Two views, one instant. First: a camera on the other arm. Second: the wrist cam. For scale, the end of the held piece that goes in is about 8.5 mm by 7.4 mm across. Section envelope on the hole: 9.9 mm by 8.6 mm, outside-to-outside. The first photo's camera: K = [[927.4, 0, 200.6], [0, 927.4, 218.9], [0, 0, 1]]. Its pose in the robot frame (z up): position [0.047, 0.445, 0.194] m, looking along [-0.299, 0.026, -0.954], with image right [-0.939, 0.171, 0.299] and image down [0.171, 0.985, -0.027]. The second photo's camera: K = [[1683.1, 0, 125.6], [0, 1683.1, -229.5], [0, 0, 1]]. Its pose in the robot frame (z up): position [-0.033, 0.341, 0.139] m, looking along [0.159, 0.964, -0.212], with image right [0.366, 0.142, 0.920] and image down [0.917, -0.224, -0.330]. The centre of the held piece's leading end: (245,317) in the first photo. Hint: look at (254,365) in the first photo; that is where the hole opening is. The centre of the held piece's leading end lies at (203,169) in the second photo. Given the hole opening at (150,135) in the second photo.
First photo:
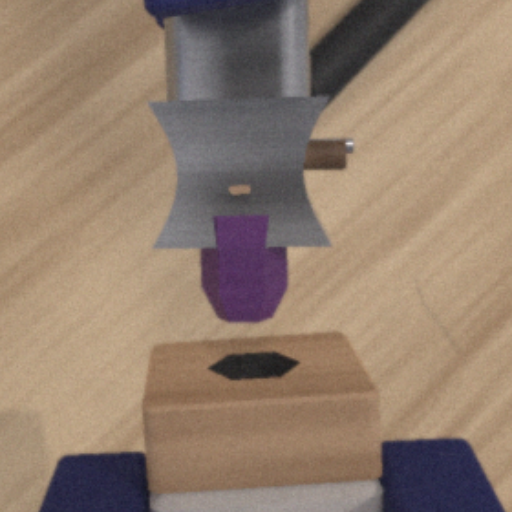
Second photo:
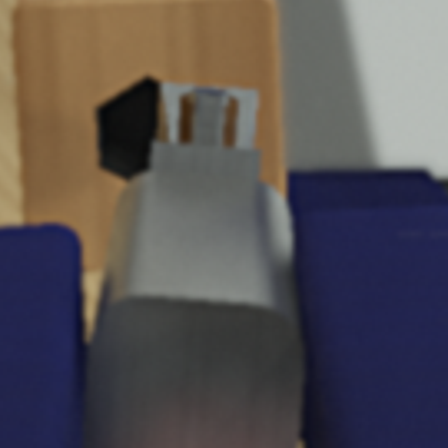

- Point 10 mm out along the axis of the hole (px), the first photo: (248,271)
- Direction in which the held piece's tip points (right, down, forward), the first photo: [0.03, 0.99, 0.12]
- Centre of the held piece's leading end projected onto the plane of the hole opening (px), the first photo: (248,378)
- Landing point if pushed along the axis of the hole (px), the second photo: (201,142)
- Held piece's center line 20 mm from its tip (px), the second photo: (198,269)
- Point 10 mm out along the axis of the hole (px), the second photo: (150,180)
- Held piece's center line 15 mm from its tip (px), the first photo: (241,165)

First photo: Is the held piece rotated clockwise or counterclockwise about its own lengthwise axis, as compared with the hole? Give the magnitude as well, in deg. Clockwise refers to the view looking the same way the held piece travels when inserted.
6° clockwise

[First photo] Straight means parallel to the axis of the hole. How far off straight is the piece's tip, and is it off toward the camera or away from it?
3°, toward the camera

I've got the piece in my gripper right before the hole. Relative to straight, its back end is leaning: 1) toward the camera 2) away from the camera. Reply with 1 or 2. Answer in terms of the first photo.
2
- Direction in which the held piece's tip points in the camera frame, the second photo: [0.06, -0.08, 0.99]

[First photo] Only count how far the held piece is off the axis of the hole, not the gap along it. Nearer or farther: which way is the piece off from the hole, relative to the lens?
Nearer

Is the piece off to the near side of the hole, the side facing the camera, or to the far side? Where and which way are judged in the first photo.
near

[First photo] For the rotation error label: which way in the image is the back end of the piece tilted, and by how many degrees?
Right, 2°

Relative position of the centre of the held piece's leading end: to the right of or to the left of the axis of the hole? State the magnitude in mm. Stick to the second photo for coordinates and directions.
4 mm right

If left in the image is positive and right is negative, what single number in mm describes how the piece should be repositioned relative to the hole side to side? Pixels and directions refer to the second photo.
+4 mm

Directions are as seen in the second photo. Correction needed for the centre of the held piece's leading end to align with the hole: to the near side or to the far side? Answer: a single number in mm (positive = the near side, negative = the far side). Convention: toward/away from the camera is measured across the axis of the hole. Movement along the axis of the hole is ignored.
1
